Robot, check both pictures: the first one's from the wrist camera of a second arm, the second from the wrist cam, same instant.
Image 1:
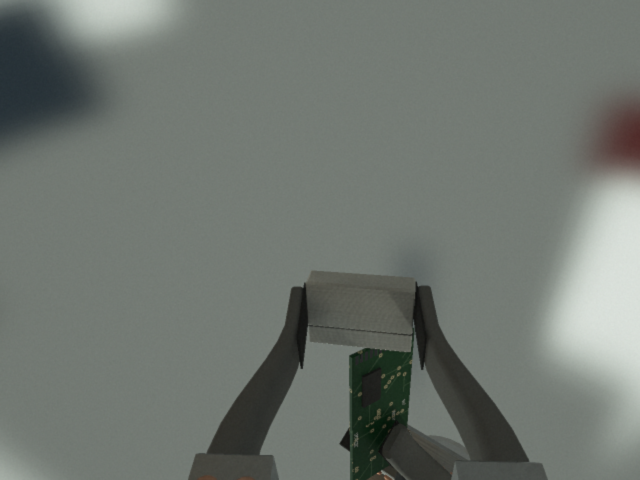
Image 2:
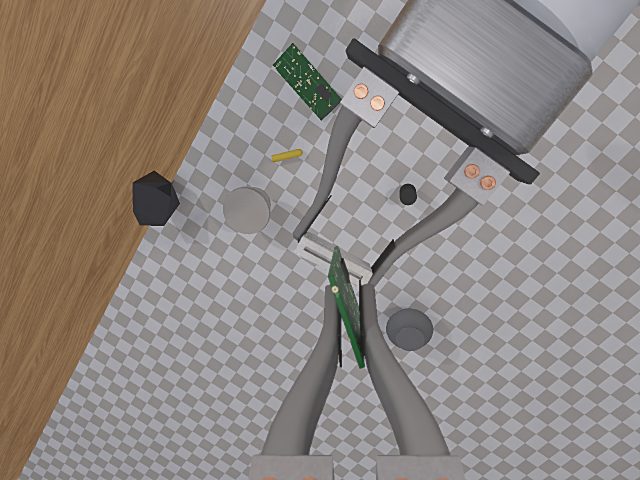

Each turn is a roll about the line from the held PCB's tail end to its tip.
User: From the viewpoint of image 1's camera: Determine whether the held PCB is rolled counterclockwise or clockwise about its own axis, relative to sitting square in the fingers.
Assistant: clockwise
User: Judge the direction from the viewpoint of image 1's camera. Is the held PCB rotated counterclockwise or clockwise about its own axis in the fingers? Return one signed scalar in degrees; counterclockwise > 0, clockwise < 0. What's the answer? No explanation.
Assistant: -17
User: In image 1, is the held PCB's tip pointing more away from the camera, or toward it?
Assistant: toward
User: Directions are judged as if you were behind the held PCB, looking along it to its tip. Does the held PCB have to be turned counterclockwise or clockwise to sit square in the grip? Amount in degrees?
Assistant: 17 deg clockwise
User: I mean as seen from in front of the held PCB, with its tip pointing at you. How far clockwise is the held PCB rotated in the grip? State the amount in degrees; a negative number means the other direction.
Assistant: 17
